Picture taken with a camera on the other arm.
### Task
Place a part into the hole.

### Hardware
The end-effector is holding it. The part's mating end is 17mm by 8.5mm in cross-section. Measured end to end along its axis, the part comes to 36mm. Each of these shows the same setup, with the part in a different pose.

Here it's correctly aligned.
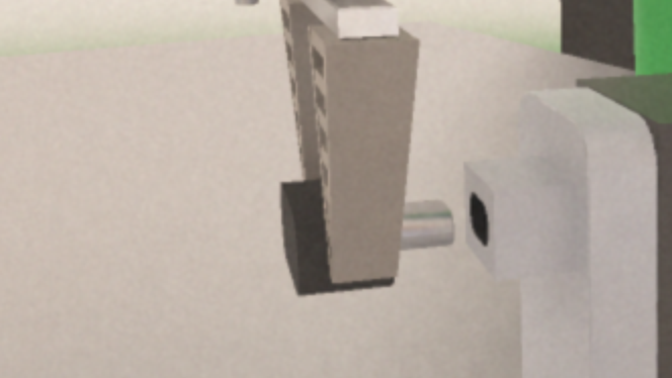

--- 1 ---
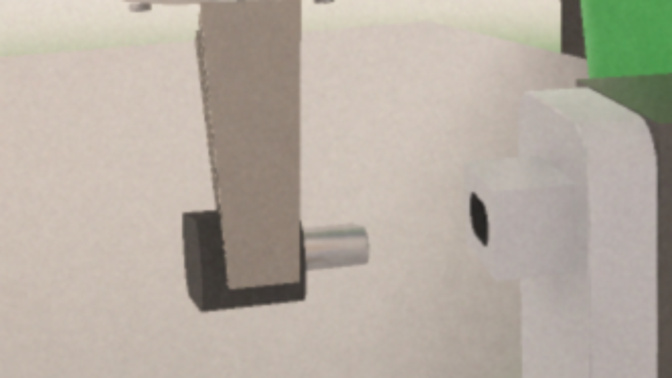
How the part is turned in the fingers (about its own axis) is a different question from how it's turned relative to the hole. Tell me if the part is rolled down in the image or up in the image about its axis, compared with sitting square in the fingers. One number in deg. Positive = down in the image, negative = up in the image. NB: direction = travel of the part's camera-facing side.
0.0
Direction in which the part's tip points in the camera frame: [0.93, -0.06, 0.36]

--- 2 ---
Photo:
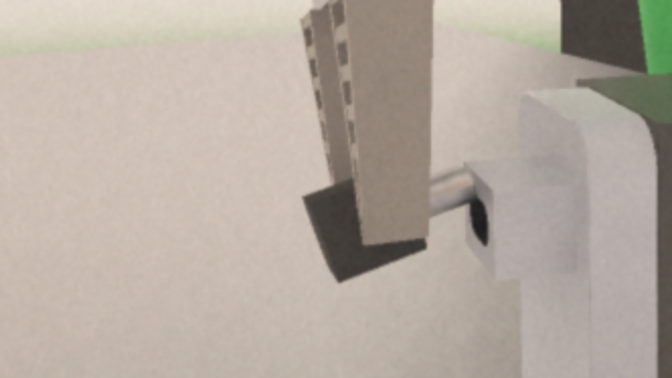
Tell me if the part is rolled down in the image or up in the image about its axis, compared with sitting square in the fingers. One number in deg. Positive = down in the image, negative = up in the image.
-0.2
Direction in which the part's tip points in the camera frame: [0.91, -0.34, 0.23]

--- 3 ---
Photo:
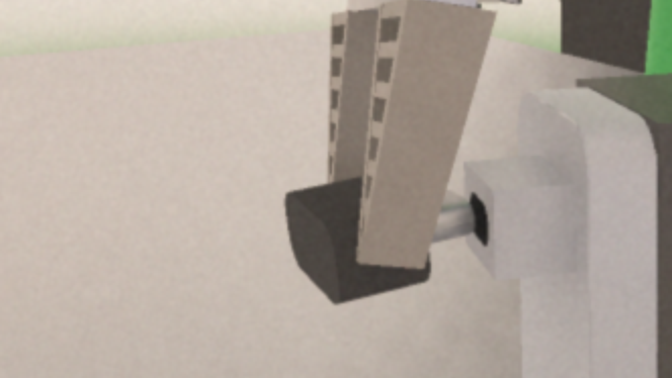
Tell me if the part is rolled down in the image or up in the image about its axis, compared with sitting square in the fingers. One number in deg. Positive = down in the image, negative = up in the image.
9.2
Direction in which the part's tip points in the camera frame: [0.89, -0.19, 0.41]

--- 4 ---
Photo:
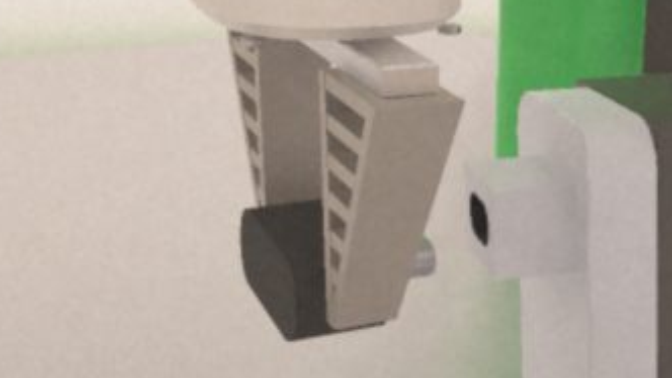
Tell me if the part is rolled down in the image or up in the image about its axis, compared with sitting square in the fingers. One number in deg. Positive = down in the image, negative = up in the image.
2.6
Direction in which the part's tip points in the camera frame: [0.87, -0.09, 0.48]

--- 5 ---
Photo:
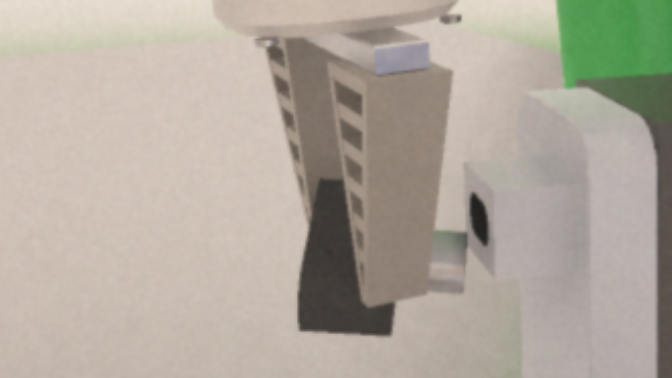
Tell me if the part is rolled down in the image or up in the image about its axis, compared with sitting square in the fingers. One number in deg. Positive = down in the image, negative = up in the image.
30.3
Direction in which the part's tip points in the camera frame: [1.00, 0.07, 0.06]

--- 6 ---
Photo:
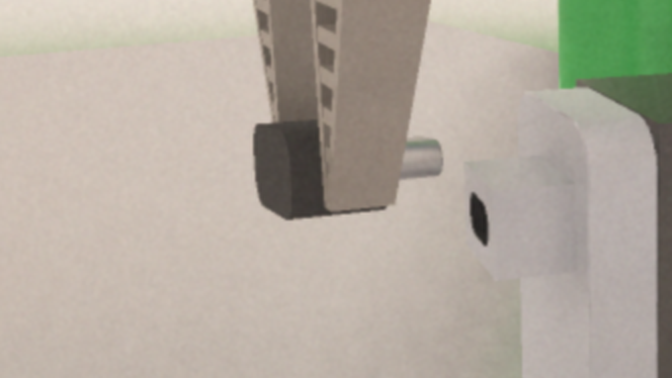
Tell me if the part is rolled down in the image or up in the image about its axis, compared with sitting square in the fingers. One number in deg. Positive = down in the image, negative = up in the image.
-7.6
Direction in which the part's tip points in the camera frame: [0.92, -0.08, 0.39]

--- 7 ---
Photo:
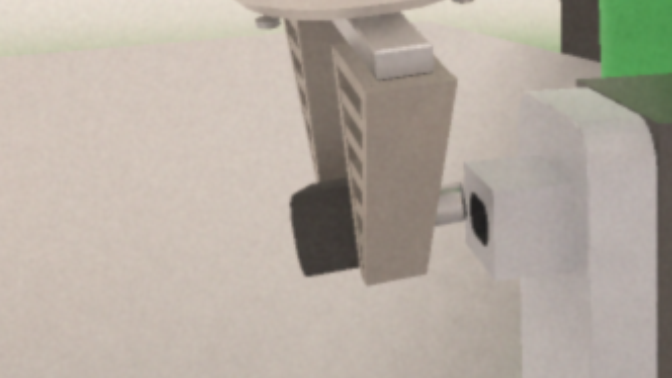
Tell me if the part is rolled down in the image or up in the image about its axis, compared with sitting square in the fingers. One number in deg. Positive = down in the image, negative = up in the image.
-22.6
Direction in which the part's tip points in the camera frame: [0.98, -0.18, 0.02]
